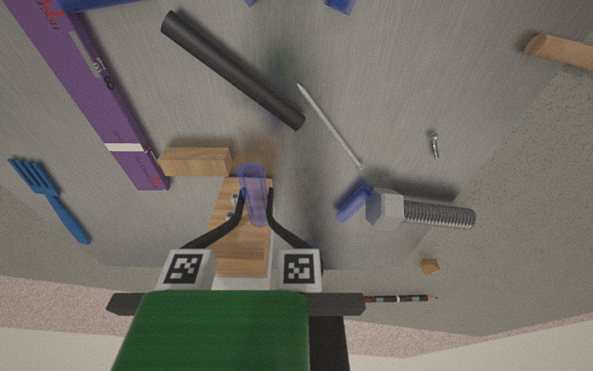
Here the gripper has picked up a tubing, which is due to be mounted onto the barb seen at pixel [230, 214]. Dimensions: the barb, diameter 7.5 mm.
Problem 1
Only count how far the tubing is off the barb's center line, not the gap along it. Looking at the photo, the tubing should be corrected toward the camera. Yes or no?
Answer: No

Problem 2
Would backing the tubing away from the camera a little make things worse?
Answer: No

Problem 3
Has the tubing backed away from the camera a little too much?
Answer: No

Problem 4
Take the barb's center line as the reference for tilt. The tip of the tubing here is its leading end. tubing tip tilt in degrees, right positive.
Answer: 4

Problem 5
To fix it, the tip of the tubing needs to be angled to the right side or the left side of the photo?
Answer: It needs to be angled to the left side.

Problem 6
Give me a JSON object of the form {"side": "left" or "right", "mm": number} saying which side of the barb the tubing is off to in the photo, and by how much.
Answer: {"side": "right", "mm": 17.2}

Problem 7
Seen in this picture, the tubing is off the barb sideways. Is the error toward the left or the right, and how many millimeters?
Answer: Toward the right, 17.2 mm
